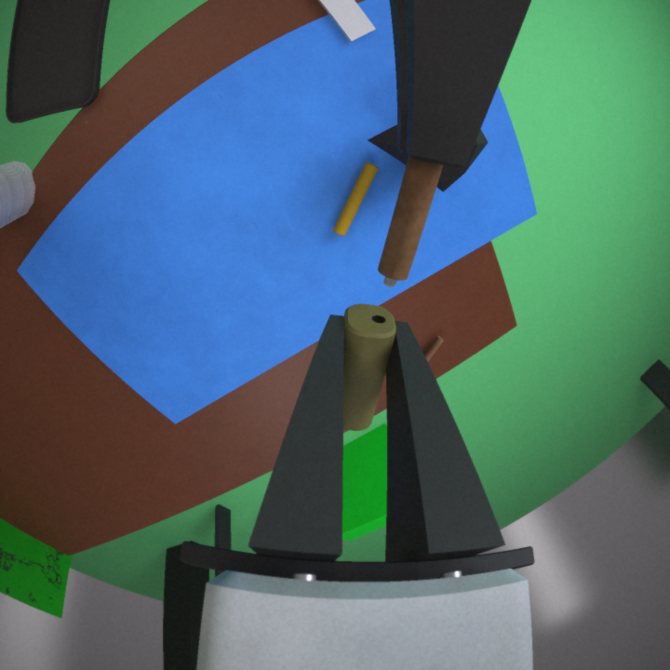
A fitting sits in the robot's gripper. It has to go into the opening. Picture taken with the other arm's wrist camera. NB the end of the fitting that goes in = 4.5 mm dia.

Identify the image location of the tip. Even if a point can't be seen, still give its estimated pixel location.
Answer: (389, 284)

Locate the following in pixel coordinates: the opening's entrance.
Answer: (378, 319)

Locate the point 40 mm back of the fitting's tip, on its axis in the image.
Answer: (420, 179)

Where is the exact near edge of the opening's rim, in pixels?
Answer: (377, 322)

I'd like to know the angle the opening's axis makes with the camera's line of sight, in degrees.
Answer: 58 deg

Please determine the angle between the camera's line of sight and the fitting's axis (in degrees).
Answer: 65 deg

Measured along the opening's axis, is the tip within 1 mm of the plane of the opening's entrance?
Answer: No

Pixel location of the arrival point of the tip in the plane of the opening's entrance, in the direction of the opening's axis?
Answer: (383, 310)

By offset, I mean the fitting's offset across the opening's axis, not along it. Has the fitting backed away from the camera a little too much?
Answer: Yes

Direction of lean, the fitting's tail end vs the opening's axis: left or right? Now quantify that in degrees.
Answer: Right, 5 deg
